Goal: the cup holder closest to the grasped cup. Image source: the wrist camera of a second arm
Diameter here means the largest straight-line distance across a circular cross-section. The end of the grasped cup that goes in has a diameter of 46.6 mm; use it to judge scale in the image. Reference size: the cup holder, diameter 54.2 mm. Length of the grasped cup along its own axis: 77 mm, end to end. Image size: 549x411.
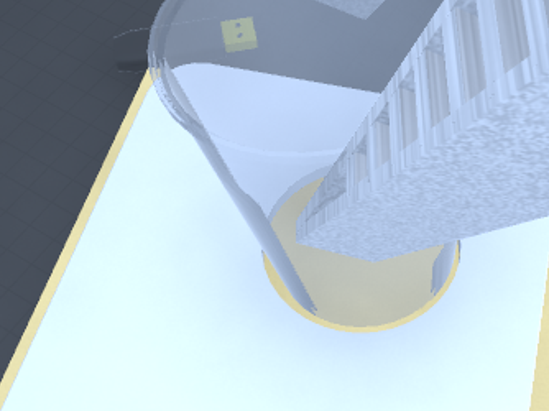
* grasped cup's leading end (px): (366, 248)
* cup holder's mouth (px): (361, 241)
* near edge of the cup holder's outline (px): (361, 332)
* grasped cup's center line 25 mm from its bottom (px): (354, 191)
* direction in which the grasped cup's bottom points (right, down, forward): [0.11, 0.55, 0.82]
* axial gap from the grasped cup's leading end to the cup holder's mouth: 0.005 m
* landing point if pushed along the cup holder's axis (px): (366, 258)
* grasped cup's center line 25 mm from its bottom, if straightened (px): (366, 196)
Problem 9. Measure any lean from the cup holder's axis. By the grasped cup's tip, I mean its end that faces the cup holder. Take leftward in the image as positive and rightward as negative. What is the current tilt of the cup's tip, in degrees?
-7°
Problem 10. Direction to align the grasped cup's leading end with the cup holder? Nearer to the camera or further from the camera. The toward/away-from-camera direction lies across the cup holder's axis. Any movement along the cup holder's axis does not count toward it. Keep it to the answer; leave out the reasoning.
further
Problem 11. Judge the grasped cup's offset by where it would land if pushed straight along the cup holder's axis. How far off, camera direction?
5 mm too close to the camera.
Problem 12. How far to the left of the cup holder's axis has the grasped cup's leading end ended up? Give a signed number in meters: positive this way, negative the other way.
-0.001
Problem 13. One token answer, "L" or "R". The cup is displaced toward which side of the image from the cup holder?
R
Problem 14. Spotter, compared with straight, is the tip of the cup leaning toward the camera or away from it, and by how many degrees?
Toward the camera, 4°
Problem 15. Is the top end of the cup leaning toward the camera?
No
